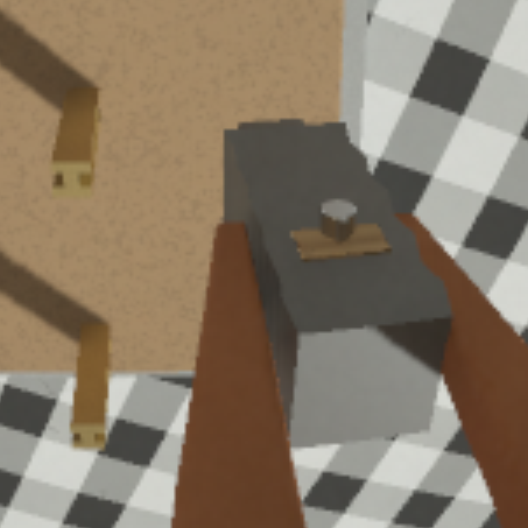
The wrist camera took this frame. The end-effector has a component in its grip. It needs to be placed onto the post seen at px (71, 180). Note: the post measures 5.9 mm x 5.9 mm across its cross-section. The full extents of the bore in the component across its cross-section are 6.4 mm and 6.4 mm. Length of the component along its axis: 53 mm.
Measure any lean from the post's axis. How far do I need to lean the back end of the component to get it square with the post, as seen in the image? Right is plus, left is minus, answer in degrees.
-4°
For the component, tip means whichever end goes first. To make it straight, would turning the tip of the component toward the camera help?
No
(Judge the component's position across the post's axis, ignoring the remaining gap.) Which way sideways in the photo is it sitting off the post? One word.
right
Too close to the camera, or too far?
Too close.
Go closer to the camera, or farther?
Farther.
